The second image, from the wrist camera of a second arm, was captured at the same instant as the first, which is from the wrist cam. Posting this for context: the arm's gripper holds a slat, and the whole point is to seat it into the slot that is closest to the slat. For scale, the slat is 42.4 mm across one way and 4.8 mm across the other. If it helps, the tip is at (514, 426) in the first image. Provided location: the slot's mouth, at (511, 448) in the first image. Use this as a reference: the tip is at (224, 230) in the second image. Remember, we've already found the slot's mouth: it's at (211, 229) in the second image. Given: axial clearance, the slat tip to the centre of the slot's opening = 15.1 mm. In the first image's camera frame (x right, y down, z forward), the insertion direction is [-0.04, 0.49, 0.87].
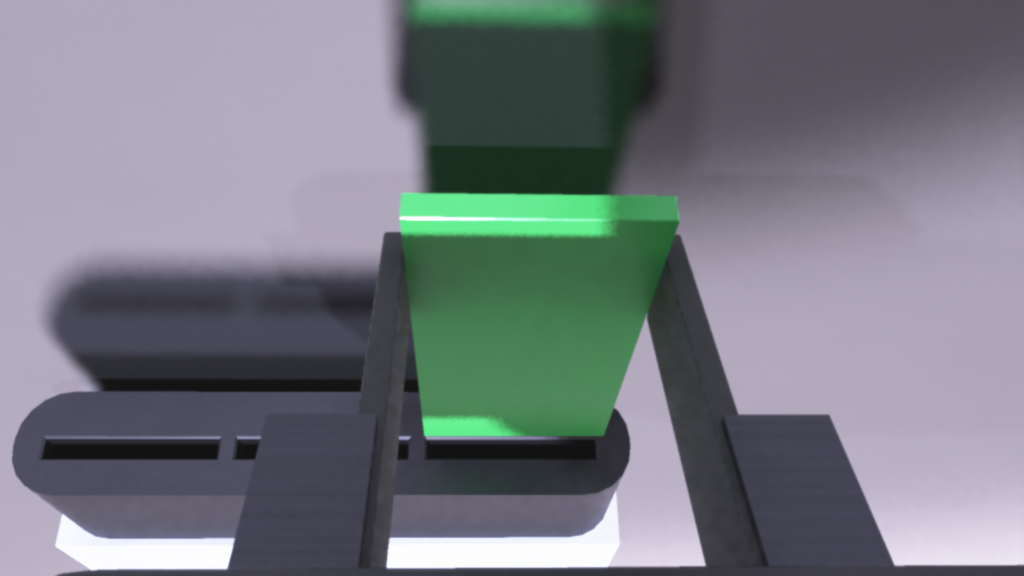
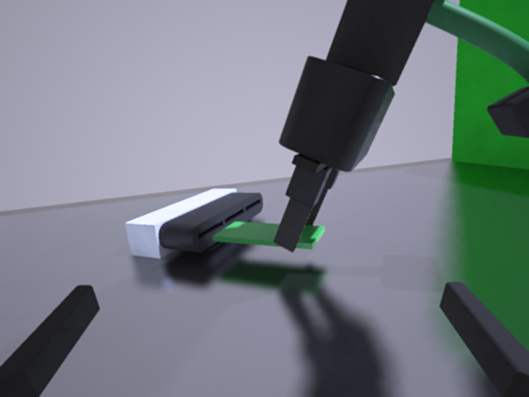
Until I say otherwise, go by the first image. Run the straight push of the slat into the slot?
Yes. It's lined up and straight, so push it straight in.
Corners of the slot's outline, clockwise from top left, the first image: (426, 438), (595, 438), (596, 457), (426, 457)
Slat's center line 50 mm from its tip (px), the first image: (525, 332)
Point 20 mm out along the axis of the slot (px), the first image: (515, 419)
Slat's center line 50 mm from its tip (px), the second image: (272, 233)
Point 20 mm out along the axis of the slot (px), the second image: (228, 231)
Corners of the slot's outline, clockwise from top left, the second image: (198, 234), (222, 220), (223, 225), (199, 240)
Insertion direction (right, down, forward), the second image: [-0.91, -0.01, 0.42]
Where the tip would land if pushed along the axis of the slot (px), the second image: (211, 229)
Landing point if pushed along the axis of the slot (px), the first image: (511, 448)
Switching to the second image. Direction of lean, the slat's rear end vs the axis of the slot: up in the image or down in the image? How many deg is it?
0°
